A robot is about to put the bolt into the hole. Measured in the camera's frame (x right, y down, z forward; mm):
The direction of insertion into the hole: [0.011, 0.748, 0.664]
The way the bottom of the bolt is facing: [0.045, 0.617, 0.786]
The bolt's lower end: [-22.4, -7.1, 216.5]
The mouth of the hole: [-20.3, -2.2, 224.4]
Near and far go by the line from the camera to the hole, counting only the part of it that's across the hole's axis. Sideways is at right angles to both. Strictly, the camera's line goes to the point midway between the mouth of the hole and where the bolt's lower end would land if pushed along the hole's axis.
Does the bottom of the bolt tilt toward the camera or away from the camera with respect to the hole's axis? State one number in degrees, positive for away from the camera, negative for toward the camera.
+9.9
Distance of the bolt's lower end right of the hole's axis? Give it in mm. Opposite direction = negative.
-2.4
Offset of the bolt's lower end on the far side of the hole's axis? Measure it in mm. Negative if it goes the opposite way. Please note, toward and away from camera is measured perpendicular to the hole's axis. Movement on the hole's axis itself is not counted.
-2.4
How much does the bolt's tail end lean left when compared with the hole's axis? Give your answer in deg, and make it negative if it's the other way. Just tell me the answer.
+3.3
